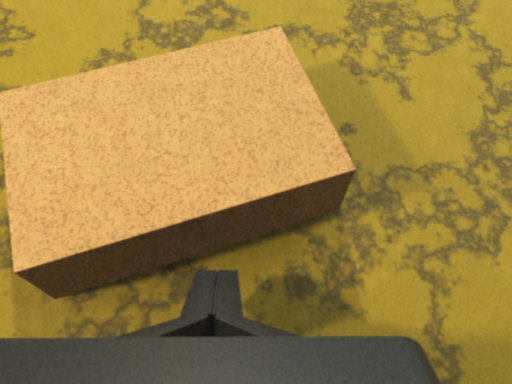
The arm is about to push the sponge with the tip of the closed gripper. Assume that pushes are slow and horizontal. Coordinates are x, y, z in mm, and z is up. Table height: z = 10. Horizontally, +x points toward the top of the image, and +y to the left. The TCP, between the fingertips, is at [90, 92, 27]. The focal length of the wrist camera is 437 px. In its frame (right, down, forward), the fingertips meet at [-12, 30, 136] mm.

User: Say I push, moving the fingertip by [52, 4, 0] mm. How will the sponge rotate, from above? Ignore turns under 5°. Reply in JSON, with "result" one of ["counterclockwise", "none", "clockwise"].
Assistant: {"result": "counterclockwise"}

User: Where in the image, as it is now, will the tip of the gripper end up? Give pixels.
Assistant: [211, 147]

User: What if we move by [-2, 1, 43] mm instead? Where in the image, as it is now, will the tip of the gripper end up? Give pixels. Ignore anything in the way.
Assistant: [200, 242]

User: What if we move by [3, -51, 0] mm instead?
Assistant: [379, 278]

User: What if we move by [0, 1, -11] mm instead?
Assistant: [215, 296]
